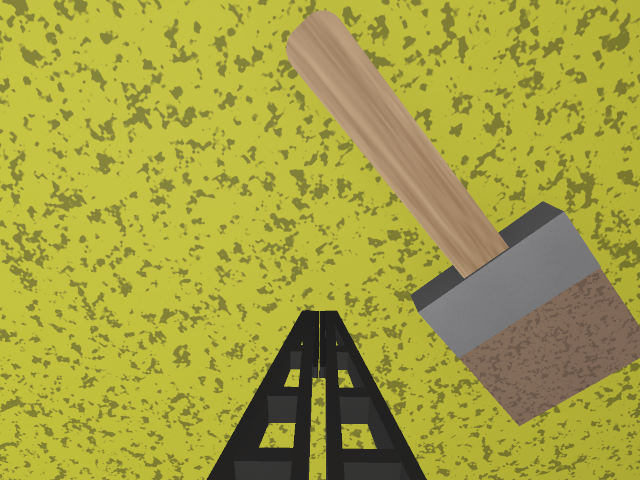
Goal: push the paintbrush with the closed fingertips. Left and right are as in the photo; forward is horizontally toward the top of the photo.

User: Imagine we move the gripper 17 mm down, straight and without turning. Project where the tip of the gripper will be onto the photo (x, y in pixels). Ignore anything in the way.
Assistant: (319, 293)

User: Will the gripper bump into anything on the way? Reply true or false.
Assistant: true
